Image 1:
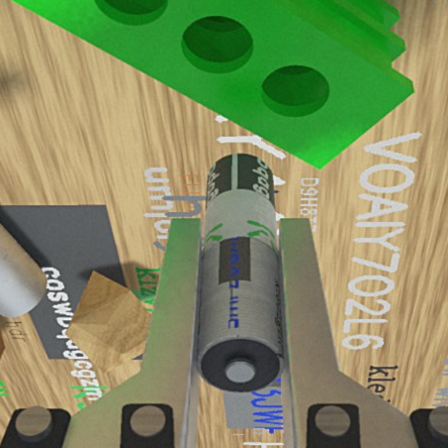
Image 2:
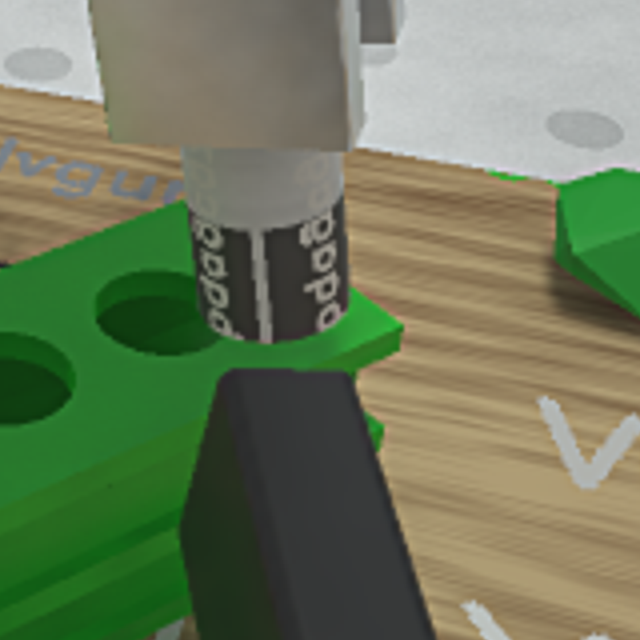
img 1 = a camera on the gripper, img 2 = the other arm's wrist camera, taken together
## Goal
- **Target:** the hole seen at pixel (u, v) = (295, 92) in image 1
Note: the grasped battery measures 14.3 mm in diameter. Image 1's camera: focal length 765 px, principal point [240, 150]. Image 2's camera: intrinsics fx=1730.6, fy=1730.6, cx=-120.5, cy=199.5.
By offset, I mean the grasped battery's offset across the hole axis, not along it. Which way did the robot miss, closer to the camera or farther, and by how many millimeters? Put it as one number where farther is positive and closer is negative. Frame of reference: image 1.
+13 mm
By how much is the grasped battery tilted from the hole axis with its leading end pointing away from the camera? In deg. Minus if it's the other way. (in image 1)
11
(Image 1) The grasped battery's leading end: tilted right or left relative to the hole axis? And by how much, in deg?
2 deg left
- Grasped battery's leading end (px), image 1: [240, 179]
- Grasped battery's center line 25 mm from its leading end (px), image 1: [240, 259]
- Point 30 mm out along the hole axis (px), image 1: [298, 198]
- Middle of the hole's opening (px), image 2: [162, 311]
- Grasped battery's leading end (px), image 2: [274, 303]
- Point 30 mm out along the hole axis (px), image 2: [182, 71]
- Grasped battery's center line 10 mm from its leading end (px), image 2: [265, 213]
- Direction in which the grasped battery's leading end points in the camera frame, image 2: [0.19, 0.86, 0.48]
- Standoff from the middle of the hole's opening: 13 mm
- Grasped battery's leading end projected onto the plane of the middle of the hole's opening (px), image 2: [260, 408]
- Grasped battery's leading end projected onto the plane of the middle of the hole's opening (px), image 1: [241, 135]
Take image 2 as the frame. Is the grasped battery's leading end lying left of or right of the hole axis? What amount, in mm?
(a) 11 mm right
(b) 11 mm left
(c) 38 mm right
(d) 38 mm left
a
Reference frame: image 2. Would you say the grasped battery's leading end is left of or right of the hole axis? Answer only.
Right
